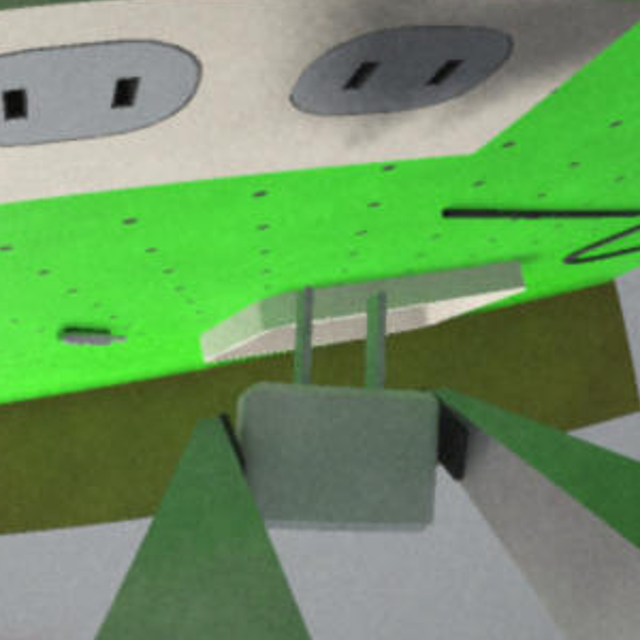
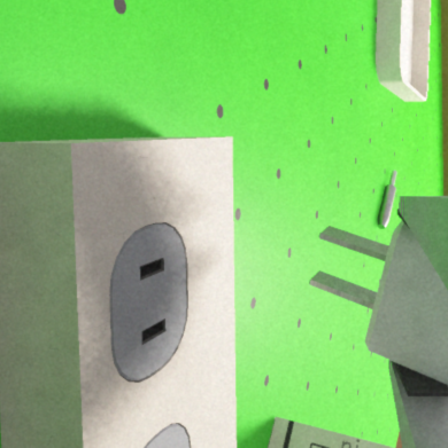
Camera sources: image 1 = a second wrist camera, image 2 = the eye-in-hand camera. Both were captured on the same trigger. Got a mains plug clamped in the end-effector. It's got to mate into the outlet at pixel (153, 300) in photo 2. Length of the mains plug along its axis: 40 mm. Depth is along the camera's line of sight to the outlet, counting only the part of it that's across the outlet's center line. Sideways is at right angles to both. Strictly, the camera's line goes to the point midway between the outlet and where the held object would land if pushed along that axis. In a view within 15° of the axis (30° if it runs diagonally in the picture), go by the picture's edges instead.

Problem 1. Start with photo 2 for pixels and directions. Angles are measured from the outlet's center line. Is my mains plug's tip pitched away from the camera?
No.
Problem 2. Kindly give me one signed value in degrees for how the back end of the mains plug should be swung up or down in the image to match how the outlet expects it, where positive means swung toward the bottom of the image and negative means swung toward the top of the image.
-13°
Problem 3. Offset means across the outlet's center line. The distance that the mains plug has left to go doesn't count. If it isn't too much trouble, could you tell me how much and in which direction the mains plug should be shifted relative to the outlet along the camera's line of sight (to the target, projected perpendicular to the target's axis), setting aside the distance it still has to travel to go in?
37.7 mm toward the camera
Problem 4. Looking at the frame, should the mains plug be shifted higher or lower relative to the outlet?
Lower
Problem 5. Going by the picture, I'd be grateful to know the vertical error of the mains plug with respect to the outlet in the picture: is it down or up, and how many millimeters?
Up, 14.4 mm
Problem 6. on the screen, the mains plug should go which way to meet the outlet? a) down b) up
a
